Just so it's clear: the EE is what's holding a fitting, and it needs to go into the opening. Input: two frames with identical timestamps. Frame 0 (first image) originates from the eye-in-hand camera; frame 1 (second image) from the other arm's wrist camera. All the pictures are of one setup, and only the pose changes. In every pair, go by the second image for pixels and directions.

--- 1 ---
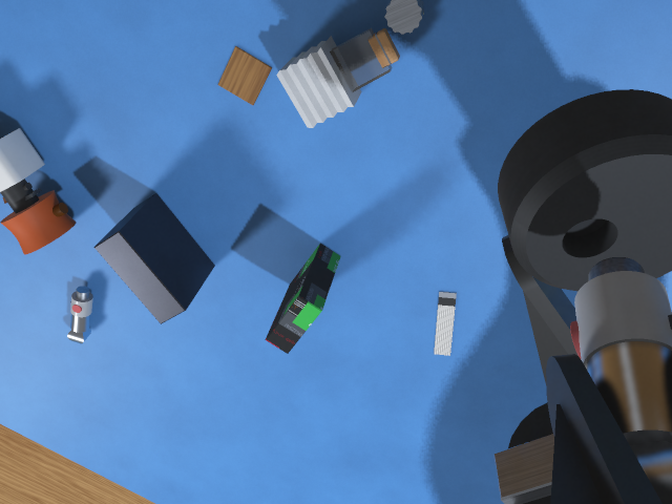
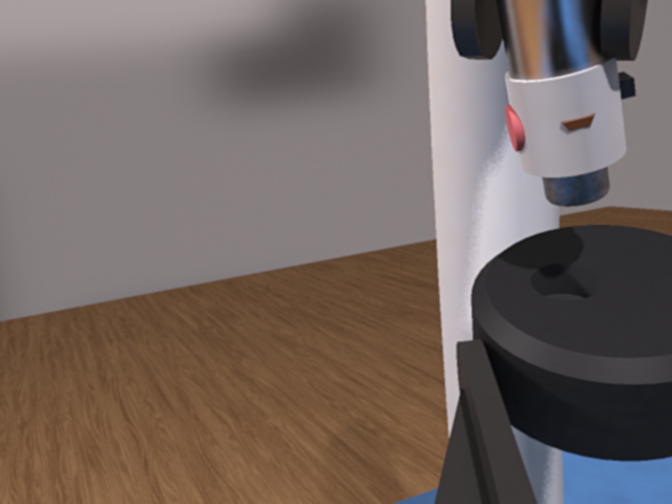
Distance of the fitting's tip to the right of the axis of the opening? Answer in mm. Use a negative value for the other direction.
1.1

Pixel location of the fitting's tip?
(577, 193)

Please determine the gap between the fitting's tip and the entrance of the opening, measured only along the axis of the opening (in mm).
12.7

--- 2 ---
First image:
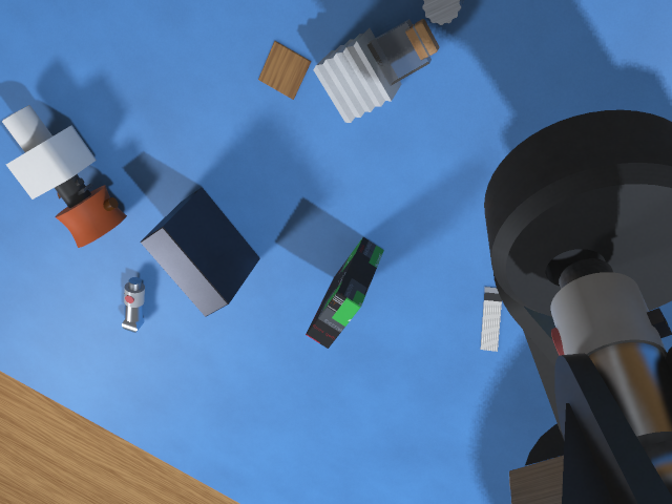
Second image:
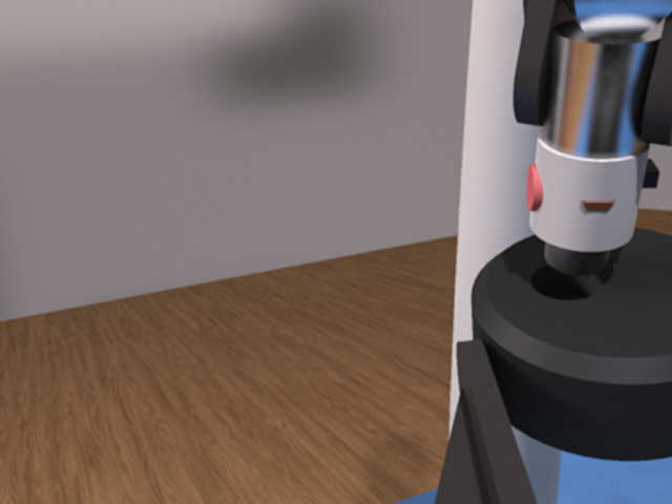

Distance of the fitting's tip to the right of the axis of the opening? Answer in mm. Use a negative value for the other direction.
1.3

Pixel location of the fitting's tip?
(575, 259)

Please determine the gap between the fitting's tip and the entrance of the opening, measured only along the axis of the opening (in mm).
3.0

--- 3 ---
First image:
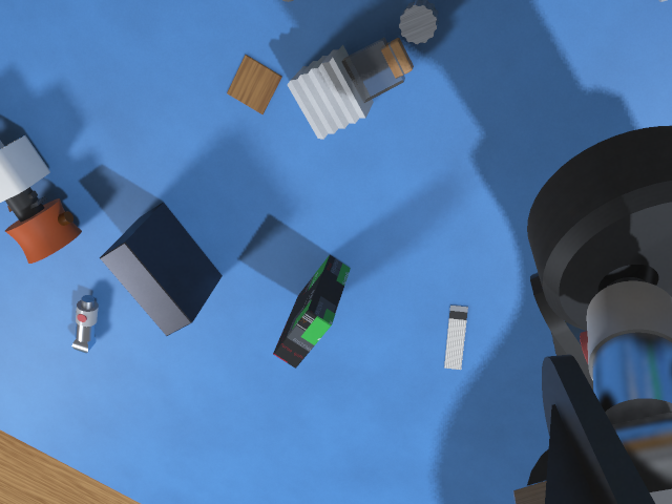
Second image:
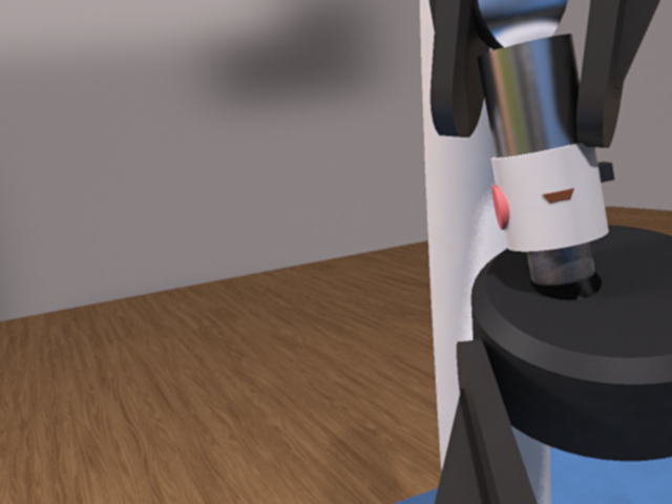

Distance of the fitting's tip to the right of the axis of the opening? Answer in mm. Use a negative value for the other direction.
-0.4

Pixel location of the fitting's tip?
(563, 276)

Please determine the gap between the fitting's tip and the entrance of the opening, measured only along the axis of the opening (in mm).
1.7

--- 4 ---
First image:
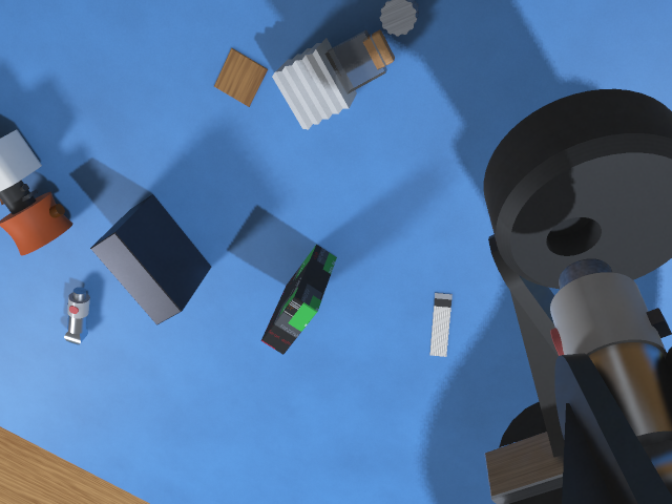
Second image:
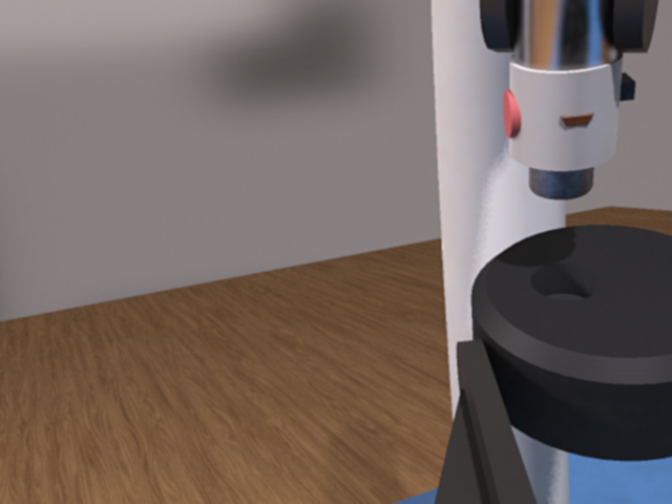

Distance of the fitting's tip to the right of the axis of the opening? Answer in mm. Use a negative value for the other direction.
-1.2

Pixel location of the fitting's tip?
(560, 186)

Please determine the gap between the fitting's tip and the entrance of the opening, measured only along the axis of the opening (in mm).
13.4
